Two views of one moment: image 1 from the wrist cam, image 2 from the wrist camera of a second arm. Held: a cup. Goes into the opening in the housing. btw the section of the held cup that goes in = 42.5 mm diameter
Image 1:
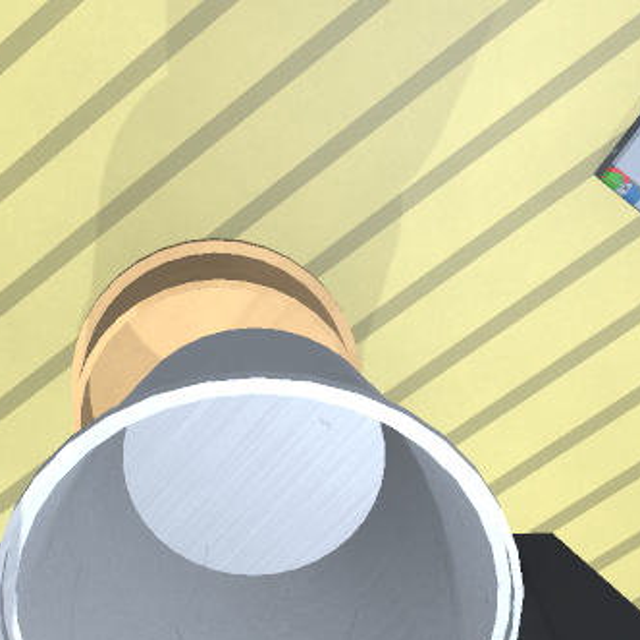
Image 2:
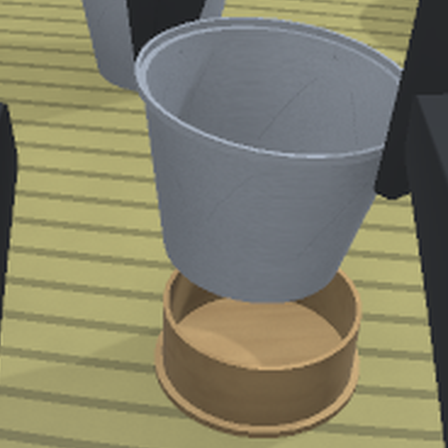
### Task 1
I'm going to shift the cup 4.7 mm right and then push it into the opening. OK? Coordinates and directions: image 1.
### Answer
Not yet. That move goes the wrong way. Swing the cup's rear end 3° right and 3° to the near side, pivoting on its leading end. Move the cup 4.7 mm left. Then slide it straight in.
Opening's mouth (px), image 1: (220, 427)
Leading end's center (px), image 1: (253, 461)
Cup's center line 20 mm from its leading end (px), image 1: (255, 524)
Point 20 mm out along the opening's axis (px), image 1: (224, 476)
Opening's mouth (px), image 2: (263, 300)
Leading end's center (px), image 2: (252, 245)
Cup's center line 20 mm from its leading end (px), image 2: (264, 175)
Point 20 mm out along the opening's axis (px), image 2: (269, 235)
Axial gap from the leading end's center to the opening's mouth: 14.4 mm
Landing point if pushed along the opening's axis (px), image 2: (248, 291)
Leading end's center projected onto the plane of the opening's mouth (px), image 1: (248, 427)

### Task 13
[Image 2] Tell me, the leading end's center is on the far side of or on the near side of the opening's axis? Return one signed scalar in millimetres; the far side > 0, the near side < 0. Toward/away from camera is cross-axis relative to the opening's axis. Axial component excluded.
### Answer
2.9

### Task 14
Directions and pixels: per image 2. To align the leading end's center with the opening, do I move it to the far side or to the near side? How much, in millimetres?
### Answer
2.9 mm to the near side

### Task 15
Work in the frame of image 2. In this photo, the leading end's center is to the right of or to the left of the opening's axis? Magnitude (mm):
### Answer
3.8 mm left

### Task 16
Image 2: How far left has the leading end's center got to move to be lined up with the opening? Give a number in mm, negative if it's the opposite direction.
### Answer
-3.8
